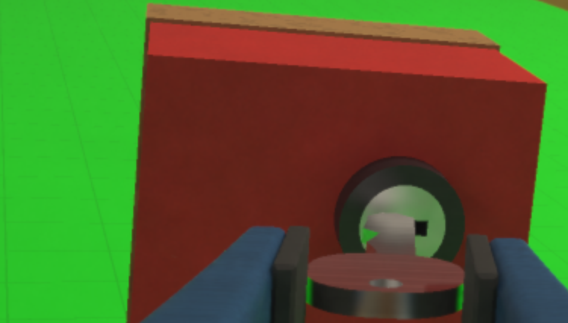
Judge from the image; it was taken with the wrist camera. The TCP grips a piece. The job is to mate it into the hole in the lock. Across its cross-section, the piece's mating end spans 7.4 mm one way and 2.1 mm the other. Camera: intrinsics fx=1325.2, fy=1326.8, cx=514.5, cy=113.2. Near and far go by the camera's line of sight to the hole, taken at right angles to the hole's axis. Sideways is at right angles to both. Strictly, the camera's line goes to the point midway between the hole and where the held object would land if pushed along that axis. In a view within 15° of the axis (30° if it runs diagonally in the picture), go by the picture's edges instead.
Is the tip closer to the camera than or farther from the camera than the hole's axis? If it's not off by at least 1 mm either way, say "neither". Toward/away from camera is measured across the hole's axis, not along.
closer

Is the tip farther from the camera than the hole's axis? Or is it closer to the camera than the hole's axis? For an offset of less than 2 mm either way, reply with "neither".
closer

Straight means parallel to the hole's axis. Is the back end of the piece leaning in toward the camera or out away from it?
toward

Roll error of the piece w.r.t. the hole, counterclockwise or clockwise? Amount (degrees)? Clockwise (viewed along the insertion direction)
2° counterclockwise

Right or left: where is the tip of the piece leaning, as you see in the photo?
right

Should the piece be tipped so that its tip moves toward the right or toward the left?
Its tip should move toward the left.

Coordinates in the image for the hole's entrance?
(402, 227)

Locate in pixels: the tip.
(389, 219)

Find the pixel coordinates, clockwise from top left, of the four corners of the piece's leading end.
(382, 212), (397, 213), (396, 227), (381, 226)

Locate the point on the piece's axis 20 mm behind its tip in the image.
(387, 249)

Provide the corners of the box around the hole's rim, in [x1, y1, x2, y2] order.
[377, 218, 428, 236]

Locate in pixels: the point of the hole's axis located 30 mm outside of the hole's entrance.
(440, 291)

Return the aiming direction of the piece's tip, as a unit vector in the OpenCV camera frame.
[-0.08, -0.12, 0.99]

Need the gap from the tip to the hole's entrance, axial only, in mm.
2.8

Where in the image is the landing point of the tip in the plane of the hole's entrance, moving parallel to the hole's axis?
(386, 214)
